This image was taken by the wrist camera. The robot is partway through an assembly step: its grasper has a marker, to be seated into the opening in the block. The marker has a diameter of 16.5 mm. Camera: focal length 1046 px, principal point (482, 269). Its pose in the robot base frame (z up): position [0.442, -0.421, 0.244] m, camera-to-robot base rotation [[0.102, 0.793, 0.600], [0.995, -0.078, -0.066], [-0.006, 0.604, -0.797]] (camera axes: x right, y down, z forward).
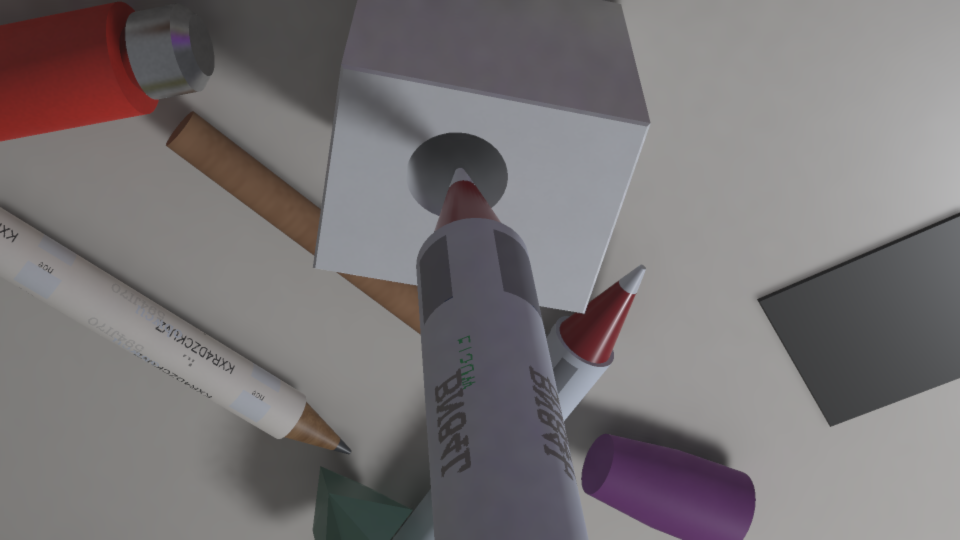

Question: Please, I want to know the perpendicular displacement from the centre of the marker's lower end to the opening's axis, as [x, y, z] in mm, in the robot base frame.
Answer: [2.5, -0.9, 0.0]
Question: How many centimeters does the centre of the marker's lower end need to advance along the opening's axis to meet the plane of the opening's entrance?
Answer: 0.26 cm
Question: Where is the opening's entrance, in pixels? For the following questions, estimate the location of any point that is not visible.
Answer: (457, 177)
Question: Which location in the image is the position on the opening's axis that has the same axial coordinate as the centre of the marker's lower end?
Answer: (456, 185)
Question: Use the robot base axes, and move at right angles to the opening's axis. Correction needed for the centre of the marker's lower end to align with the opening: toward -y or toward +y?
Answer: -y
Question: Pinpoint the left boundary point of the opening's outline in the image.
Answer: (406, 174)
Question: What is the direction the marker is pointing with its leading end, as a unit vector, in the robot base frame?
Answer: [-0.02, -0.10, -1.00]
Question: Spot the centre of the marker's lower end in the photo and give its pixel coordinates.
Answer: (459, 172)
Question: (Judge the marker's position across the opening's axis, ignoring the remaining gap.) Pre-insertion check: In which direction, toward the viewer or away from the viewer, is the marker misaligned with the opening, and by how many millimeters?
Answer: Toward the viewer, 2.6 mm
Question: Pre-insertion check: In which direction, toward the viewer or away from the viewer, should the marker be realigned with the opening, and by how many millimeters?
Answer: Away from the viewer, 2.6 mm
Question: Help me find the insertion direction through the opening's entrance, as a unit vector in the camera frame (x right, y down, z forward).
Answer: [0.01, -0.60, 0.80]
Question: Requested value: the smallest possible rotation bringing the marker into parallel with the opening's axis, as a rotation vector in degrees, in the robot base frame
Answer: [5, -1, 0]
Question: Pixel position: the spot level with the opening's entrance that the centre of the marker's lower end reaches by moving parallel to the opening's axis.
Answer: (460, 163)
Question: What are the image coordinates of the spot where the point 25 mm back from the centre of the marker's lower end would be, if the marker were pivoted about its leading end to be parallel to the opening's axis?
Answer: (456, 262)
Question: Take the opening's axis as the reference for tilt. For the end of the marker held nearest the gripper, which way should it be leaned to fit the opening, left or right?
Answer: left
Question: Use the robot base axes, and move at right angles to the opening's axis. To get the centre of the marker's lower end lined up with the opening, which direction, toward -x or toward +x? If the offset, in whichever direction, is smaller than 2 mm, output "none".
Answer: +x
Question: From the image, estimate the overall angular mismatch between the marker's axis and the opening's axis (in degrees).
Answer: 6
